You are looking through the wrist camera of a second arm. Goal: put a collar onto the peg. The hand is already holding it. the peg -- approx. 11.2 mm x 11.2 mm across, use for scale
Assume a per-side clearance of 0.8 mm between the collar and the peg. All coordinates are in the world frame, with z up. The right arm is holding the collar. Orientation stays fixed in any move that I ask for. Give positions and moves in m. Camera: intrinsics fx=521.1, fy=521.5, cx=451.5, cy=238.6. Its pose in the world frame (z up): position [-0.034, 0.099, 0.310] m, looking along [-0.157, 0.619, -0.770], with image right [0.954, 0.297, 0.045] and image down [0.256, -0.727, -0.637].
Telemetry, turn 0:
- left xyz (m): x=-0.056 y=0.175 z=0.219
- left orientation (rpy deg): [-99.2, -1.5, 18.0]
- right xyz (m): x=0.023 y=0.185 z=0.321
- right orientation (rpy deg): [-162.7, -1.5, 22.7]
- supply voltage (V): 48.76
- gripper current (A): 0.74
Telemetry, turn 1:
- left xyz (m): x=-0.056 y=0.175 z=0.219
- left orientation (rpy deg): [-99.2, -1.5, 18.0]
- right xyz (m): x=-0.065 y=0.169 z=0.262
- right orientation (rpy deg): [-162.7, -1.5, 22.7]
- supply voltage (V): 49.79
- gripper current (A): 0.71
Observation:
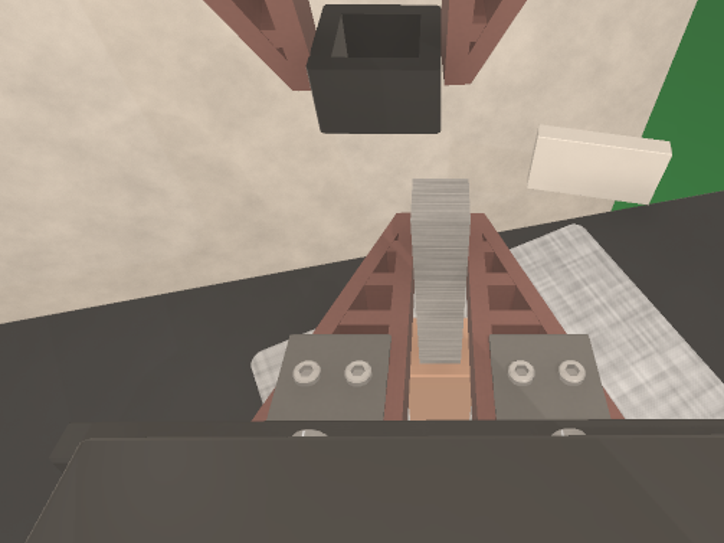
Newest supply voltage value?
49.79 V
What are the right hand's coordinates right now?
x=-0.065 y=0.169 z=0.262
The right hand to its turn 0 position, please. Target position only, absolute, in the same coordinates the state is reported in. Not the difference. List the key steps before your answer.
Now at x=-0.065 y=0.169 z=0.262
Move by x=0.088 y=0.016 z=0.059
x: -0.065 + 0.088 = 0.023
y: 0.169 + 0.016 = 0.185
z: 0.262 + 0.059 = 0.321
Answer: x=0.023 y=0.185 z=0.321
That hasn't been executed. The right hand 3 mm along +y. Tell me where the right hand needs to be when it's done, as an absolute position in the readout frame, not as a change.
x=-0.065 y=0.172 z=0.262
